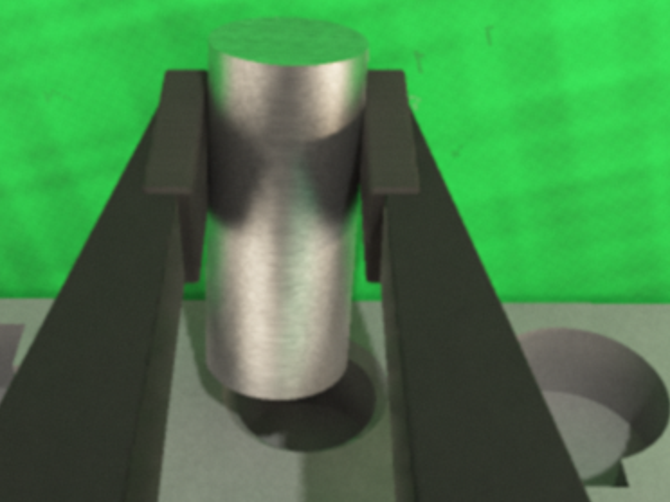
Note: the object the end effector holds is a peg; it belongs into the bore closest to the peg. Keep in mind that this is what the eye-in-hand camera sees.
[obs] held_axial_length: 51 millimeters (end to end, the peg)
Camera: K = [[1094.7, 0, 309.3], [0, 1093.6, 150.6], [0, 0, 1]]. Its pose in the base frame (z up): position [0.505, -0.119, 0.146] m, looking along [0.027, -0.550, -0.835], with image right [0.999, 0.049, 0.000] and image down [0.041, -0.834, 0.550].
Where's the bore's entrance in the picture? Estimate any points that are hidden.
[305, 387]
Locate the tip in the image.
[276, 356]
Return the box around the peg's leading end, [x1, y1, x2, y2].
[206, 318, 346, 399]
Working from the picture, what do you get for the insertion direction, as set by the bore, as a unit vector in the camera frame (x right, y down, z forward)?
[-0.01, 0.83, 0.55]
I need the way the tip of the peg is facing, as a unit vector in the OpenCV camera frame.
[-0.04, 0.92, 0.40]
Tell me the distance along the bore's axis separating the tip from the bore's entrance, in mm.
7 mm
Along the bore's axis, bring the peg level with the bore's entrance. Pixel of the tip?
[277, 389]
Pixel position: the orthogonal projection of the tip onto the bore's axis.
[306, 355]
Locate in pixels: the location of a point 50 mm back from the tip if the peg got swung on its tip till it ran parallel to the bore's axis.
[274, 71]
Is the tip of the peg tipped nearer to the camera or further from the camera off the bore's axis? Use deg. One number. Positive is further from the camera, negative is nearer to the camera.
-10
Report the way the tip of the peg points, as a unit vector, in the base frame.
[0.00, -0.98, 0.17]
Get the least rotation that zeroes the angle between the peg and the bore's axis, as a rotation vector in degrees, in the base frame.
[10, 0, 2]
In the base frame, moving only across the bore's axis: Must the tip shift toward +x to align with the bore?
Yes
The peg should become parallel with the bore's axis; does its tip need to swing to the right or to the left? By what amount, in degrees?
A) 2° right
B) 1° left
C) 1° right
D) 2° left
A
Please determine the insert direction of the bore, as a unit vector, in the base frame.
[0.04, -1.00, 0.00]
